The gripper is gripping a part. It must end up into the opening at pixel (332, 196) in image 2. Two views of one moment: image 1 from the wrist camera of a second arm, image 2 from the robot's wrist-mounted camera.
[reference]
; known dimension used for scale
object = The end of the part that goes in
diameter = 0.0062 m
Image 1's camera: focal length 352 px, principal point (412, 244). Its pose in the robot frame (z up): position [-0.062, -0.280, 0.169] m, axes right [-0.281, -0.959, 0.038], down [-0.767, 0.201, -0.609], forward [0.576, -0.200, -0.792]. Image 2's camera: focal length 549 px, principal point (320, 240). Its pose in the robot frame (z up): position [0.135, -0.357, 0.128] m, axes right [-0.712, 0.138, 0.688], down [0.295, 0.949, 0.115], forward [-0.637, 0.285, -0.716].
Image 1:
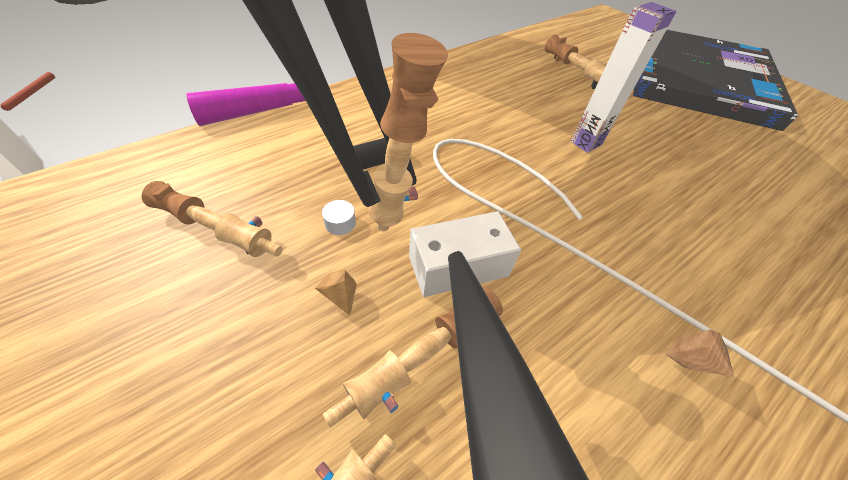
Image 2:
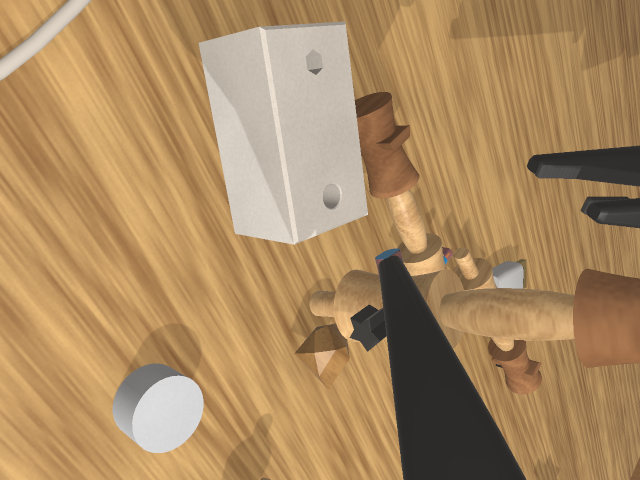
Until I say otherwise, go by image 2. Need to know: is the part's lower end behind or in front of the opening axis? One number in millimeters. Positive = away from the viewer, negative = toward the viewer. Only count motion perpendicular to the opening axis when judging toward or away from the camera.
-3
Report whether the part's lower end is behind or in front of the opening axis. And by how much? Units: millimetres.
3 mm in front
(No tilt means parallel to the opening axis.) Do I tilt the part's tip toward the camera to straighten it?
No.
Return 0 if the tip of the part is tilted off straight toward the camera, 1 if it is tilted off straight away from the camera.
0
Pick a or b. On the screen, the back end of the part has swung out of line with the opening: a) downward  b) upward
b
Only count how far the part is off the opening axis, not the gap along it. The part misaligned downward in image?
Yes
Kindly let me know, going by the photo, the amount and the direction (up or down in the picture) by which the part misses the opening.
Down, 28 mm
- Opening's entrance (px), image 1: (435, 245)
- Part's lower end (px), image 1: (383, 226)
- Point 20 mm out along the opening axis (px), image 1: (438, 219)
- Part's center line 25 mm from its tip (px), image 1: (389, 195)
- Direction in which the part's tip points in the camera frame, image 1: [-0.19, 0.53, 0.83]
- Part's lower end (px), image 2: (317, 303)
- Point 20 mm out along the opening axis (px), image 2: (392, 201)
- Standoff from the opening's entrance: 5 mm
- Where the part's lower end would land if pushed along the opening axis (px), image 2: (304, 299)
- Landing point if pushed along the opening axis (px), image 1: (383, 232)
